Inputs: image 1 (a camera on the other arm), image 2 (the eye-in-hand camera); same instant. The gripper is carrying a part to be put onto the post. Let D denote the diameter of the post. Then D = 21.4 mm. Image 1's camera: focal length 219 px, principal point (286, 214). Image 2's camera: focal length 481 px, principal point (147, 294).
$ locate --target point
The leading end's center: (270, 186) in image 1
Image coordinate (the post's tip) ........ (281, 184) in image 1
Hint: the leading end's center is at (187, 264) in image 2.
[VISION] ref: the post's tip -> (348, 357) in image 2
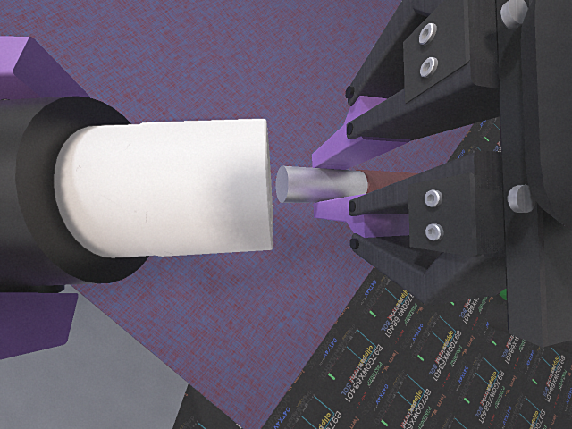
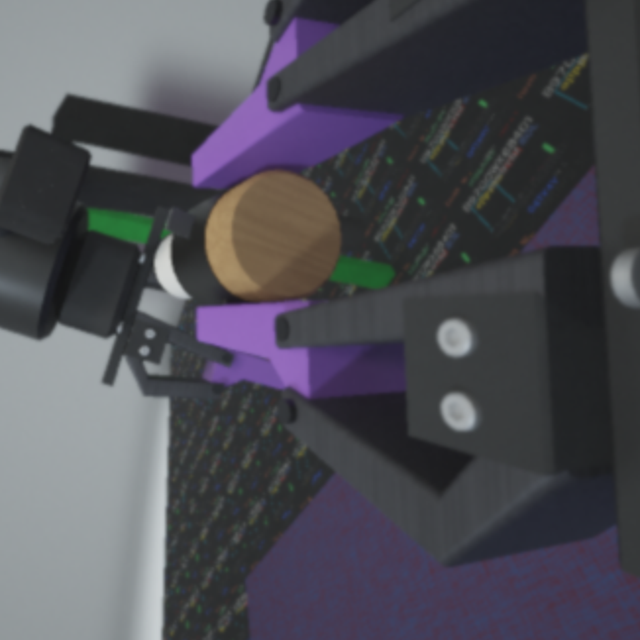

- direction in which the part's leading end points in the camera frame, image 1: [1.00, -0.05, 0.04]
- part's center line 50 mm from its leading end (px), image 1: (18, 198)
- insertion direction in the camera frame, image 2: [0.05, 0.12, 0.99]
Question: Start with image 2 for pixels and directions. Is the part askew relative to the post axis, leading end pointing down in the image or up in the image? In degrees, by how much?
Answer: up, 4 degrees
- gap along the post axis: 31.1 mm
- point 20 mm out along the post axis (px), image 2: (367, 358)
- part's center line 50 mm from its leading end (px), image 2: (249, 246)
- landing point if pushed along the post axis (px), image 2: (185, 277)
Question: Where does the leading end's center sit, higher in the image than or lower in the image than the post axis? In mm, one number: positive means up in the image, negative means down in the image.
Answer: 35.4
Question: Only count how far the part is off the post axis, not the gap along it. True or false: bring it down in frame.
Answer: True
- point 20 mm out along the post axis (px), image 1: (247, 183)
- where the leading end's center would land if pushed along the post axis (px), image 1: (384, 189)
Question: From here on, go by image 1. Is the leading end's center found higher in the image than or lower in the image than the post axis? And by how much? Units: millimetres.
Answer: lower, 0.8 mm
